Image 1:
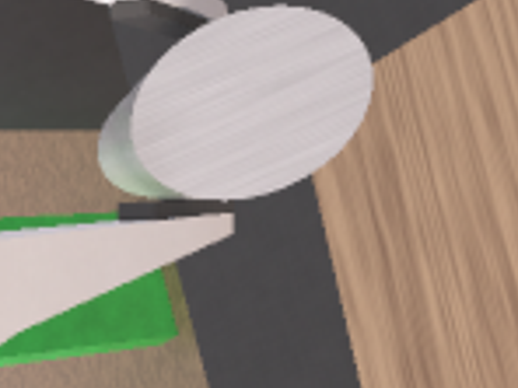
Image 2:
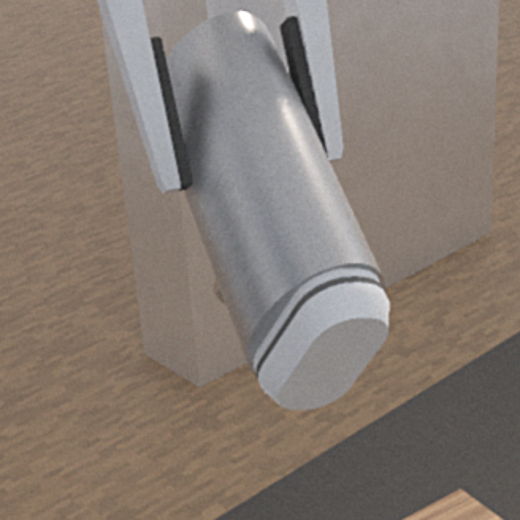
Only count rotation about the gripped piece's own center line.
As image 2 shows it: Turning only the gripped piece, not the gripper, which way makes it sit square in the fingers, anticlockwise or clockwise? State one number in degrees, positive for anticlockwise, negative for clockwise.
21
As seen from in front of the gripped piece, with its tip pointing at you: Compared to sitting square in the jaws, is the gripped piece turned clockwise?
Yes
